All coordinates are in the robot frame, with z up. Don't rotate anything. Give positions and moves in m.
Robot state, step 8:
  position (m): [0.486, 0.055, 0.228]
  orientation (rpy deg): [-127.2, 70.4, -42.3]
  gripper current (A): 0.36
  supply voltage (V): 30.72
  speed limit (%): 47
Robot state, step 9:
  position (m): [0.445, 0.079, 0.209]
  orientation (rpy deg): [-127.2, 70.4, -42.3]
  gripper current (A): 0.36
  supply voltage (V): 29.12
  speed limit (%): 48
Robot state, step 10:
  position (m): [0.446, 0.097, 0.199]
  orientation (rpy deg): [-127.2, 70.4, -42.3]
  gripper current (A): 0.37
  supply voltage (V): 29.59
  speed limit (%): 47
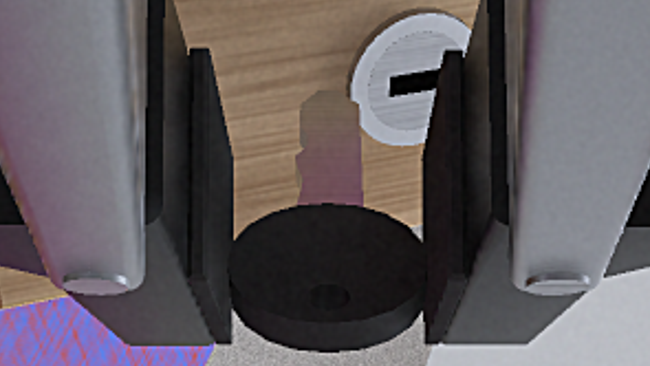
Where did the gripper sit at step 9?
[0.445, 0.079, 0.209]
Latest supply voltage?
29.59 V
